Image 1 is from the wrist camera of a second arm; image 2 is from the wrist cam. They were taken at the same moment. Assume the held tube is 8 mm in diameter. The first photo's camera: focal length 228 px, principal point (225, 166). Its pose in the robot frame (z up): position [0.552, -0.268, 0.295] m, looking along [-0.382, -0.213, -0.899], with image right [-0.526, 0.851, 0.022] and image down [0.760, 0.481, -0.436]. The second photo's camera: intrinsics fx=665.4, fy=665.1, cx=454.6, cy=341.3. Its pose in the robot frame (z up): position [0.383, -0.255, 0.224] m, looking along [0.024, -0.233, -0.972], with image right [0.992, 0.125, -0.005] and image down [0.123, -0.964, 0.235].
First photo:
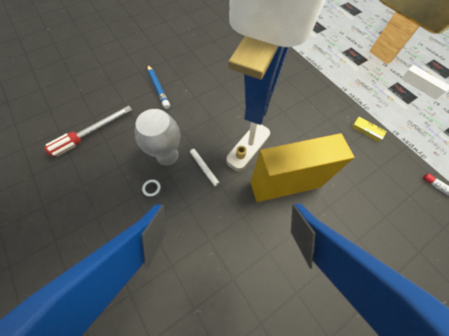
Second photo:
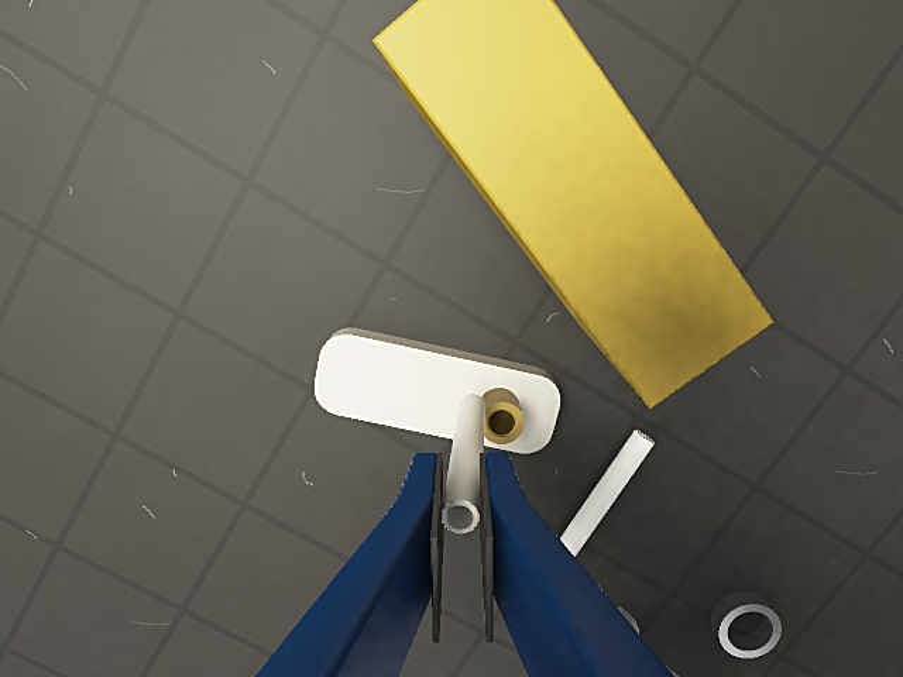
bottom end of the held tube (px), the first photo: (250, 143)
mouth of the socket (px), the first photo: (241, 149)
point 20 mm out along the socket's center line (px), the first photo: (242, 142)
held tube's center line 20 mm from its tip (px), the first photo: (252, 134)
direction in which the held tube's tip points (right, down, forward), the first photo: [-0.01, 0.50, 0.87]
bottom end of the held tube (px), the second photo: (472, 406)
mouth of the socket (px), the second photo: (501, 423)
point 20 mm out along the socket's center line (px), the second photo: (506, 448)
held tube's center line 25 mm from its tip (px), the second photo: (468, 440)
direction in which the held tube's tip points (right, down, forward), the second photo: [0.07, -0.27, 0.96]
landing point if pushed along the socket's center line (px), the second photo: (472, 397)
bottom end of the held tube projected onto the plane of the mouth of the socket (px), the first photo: (250, 146)

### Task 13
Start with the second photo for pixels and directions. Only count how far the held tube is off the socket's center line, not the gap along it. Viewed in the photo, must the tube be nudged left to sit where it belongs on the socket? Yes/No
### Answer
No

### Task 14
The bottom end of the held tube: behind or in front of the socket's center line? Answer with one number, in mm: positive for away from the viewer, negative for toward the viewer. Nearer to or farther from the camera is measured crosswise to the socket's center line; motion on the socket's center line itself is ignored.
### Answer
-10

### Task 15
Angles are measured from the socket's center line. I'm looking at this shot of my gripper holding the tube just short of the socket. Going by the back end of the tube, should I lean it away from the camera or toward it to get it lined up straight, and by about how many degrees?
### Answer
Toward the camera, 1.9°

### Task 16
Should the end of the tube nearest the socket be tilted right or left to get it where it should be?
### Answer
left

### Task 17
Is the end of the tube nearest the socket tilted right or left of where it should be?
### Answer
right

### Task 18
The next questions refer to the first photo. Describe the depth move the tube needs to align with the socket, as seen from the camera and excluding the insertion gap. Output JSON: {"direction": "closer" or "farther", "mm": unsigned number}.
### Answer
{"direction": "closer", "mm": 7}

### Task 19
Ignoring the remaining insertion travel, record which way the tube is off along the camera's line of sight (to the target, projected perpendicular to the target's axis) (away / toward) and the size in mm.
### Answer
Away, 7 mm
